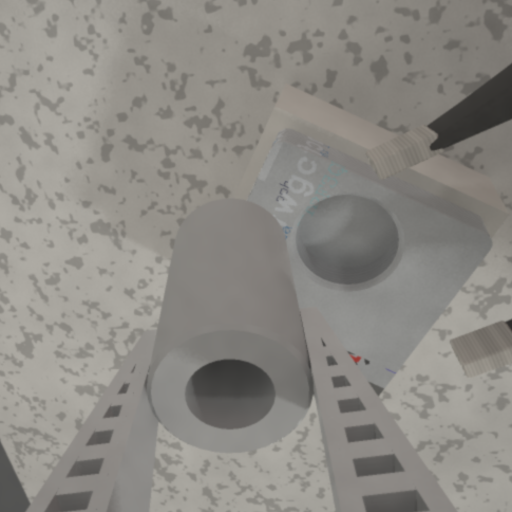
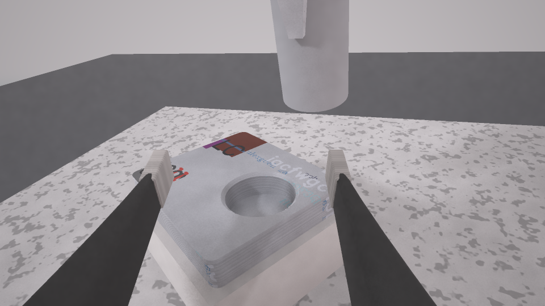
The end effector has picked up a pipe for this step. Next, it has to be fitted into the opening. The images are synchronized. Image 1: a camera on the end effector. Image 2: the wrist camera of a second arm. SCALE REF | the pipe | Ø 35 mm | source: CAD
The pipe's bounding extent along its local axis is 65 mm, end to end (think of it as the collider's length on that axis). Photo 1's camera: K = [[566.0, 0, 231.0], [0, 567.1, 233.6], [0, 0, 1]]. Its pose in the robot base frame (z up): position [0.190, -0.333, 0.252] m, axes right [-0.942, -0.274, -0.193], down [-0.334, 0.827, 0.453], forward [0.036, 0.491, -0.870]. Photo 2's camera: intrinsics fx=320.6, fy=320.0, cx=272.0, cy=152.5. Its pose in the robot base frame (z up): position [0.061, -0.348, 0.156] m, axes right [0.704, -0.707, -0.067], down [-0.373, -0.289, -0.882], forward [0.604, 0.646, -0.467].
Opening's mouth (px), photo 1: (346,243)
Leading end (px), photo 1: (230,250)
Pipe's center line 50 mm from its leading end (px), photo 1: (230,351)
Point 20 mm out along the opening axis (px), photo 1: (345,270)
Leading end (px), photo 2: (315,95)
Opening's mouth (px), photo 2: (260,191)
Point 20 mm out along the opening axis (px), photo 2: (256,160)
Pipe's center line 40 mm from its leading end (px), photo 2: (310,19)
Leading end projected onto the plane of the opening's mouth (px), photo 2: (315,166)
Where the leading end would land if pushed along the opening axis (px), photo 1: (253,193)
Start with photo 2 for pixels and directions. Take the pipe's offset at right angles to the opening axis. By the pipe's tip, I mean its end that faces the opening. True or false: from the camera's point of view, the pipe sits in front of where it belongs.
False
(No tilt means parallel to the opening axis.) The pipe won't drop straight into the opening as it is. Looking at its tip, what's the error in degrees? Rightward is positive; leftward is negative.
+3.8°
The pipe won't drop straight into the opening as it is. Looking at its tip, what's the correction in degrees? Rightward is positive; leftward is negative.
-3.8°
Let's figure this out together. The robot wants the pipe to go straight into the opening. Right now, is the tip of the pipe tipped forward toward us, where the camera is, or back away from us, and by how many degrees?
Back away from us, 10.6 degrees.
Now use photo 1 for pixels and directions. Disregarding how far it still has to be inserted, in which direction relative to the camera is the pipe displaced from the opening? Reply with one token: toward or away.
toward
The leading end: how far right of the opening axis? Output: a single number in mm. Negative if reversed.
-38.2
